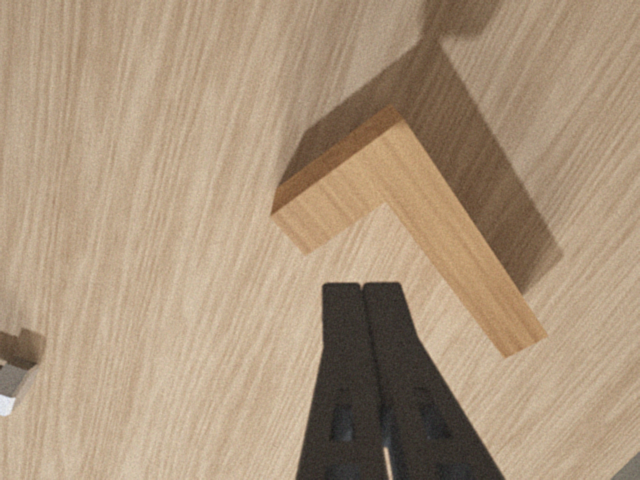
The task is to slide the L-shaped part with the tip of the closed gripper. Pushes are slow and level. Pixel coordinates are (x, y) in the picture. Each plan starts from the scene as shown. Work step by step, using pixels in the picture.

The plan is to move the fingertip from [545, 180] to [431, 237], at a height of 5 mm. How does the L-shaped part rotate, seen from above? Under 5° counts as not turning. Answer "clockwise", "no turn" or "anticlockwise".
Center of mass: [422, 229]
Looking along the push, its line passes 9 mm left of the center of mass.
Pushing on the left turns it clockwise.
Answer: clockwise

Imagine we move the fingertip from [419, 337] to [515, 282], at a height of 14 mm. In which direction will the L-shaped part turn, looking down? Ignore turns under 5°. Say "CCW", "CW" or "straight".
Center of mass: [422, 229]
Looking along the push, its line passes 36 mm right of the center of mass.
Pushing on the right turns it counterclockwise.
Answer: CCW

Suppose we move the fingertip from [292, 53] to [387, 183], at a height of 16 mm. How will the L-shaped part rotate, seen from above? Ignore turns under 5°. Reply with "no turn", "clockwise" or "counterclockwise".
Center of mass: [422, 229]
The line of the push goes through the center of mass.
That leaves almost no lever to turn it.
Answer: no turn
